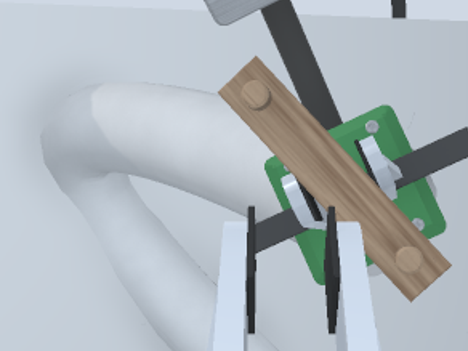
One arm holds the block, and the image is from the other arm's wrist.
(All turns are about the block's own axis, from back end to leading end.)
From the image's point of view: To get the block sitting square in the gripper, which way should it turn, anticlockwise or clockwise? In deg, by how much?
Clockwise, 18°
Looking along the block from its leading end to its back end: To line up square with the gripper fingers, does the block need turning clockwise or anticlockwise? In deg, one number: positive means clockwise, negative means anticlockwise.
18
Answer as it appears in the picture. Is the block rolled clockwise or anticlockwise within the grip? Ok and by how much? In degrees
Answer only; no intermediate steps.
Anticlockwise, 18°
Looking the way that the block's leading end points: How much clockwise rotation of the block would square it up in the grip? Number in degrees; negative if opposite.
-18
